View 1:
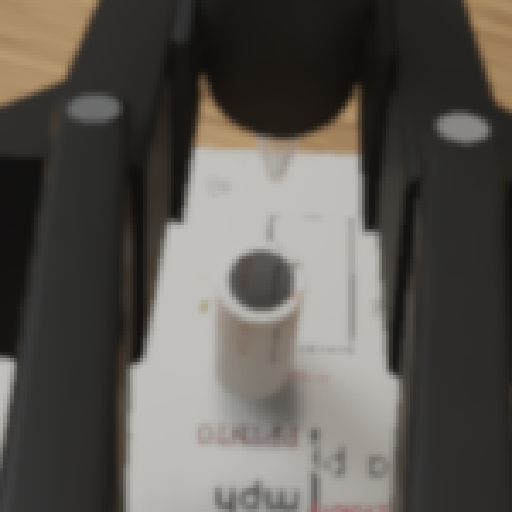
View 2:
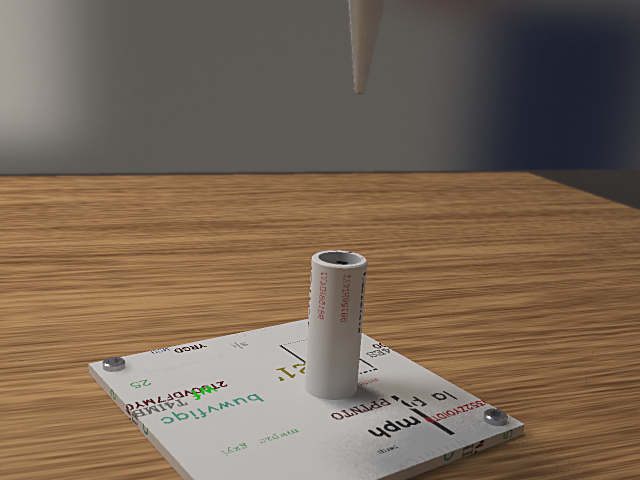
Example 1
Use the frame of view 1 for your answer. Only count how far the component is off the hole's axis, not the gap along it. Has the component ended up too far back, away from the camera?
No
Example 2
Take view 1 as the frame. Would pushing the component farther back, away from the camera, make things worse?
No
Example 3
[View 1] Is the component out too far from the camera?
No
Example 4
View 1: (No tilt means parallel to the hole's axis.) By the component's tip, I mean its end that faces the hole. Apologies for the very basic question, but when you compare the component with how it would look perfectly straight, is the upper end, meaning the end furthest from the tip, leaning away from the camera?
No
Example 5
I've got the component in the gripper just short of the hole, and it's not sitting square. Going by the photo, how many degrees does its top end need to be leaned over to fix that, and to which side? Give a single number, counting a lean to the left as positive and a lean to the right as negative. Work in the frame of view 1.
-1.7°
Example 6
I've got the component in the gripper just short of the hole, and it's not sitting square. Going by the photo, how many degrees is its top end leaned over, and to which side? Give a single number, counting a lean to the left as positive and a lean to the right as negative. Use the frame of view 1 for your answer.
1.7°
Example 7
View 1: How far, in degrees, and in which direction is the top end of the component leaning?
1.7° to the left
